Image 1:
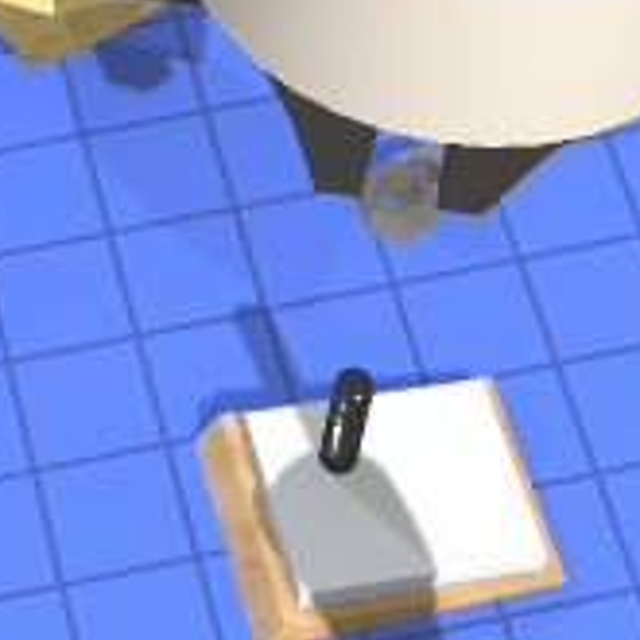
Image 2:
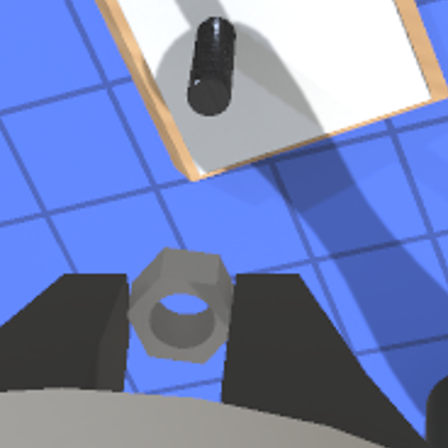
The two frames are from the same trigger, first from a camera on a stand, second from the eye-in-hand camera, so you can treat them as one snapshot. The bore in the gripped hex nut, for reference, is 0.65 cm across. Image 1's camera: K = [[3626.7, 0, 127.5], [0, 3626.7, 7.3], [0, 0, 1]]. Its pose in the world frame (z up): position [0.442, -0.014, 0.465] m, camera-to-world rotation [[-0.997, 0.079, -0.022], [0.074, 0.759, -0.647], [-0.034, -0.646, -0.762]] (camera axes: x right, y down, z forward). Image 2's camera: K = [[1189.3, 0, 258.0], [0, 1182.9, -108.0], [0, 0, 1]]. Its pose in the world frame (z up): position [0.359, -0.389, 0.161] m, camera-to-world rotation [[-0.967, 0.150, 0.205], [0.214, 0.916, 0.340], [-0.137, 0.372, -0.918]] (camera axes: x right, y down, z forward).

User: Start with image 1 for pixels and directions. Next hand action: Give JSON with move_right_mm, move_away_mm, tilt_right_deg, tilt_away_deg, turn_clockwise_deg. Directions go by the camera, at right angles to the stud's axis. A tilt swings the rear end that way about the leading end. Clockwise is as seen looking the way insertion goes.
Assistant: {"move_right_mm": 0.0, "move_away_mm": -0.1, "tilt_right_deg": 0, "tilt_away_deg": 0, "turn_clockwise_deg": 0}
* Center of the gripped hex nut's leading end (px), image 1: [394, 213]
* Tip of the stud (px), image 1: [355, 382]
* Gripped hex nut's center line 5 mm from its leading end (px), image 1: [399, 190]
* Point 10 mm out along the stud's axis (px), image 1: [364, 341]
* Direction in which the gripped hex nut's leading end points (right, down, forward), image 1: [-0.09, 0.67, 0.74]
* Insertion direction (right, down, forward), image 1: [-0.09, 0.67, 0.74]
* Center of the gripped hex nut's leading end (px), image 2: [186, 287]
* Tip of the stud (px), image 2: [208, 98]
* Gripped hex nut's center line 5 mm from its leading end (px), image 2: [182, 320]
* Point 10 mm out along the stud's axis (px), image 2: [204, 137]
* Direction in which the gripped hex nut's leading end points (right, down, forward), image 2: [0.02, -0.33, 0.94]
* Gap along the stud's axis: 0.0393 m
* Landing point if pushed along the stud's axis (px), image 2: [208, 97]
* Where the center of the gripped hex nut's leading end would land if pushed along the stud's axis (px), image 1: [355, 382]
